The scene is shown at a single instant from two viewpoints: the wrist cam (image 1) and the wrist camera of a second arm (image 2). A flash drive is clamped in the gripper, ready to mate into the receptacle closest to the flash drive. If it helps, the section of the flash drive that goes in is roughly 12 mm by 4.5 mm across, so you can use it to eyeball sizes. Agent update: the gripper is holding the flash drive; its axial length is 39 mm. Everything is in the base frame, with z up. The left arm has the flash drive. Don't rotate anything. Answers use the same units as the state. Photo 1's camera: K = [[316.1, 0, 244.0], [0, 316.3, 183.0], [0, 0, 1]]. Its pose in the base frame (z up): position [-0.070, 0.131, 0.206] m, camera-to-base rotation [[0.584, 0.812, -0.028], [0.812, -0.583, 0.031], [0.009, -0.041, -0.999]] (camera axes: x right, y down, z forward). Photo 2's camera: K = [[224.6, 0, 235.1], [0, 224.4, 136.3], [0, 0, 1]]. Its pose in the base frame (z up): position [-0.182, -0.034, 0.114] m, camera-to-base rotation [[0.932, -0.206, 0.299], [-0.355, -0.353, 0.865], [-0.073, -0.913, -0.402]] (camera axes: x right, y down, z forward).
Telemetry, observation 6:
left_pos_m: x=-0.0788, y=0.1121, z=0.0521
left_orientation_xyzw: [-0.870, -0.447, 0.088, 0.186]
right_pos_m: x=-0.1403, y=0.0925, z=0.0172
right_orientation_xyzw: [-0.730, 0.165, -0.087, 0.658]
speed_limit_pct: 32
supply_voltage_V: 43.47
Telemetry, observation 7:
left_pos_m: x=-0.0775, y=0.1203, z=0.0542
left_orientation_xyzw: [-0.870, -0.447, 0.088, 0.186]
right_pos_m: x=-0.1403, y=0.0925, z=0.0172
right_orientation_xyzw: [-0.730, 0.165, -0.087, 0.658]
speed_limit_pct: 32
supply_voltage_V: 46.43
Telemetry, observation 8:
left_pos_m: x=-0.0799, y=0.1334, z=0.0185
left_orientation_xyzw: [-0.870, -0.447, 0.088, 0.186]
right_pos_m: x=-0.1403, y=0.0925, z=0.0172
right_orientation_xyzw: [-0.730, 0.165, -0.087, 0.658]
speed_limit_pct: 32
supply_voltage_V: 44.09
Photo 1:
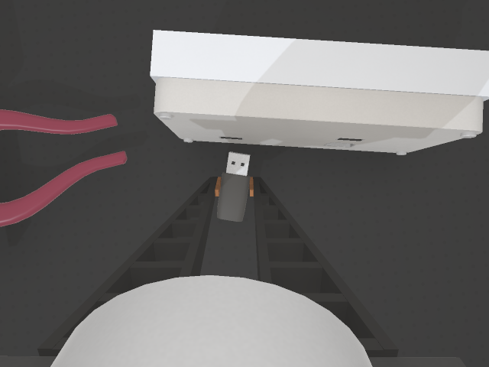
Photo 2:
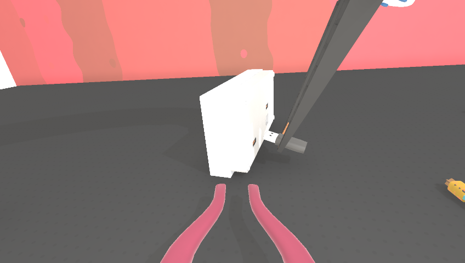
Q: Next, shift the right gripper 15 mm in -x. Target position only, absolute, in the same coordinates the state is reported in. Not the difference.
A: x=-0.1553, y=0.0925, z=0.0172
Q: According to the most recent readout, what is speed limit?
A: 32%
